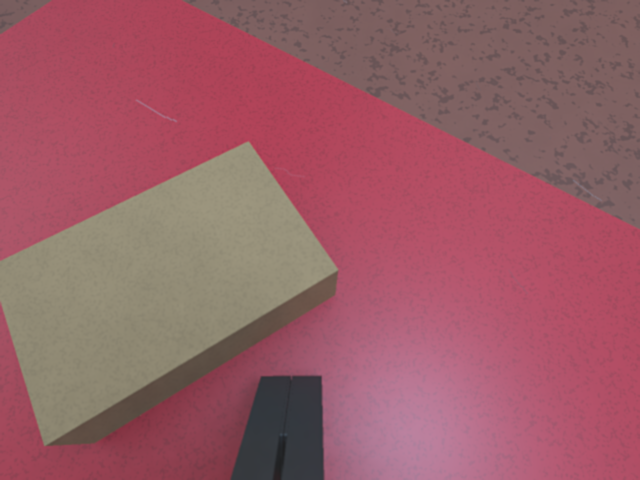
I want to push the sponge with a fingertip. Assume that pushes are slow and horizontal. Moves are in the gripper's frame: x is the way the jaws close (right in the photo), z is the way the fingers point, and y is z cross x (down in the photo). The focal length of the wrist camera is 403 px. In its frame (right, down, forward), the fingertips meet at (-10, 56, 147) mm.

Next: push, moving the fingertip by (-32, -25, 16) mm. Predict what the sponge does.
It slides along with almost no turn.
